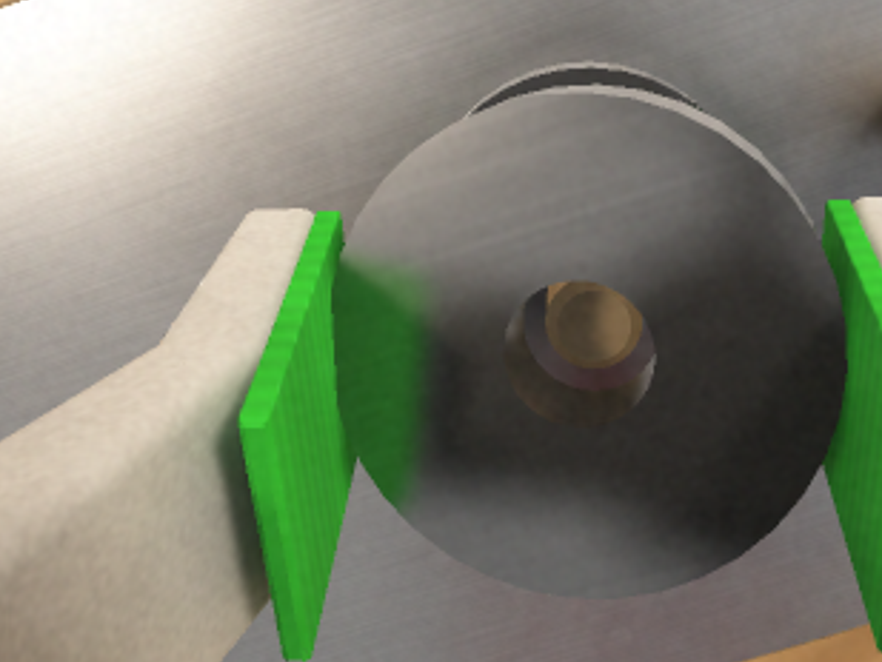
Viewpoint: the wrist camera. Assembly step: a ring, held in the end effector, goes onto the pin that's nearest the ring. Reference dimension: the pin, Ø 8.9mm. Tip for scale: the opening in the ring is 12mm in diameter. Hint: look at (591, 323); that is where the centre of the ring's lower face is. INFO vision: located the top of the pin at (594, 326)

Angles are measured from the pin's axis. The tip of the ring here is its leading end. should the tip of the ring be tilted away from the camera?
no
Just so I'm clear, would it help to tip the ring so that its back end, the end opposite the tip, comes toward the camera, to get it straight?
No
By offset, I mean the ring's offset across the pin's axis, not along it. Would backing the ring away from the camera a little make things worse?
No
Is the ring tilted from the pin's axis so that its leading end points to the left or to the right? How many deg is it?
7.4° right
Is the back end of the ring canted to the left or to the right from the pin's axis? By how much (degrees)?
7.4° left
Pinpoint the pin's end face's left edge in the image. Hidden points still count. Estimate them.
(557, 328)
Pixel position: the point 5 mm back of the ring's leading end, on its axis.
(584, 339)
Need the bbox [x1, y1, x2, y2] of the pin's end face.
[557, 290, 631, 361]
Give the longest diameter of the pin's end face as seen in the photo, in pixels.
74
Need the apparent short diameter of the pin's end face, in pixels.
70
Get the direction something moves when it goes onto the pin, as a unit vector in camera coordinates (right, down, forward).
[0.02, -0.19, 0.98]
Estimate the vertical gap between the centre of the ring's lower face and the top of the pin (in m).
0.0046
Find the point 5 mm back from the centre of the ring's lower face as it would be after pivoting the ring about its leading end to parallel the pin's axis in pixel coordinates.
(593, 341)
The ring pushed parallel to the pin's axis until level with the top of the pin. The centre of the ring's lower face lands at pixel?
(590, 308)
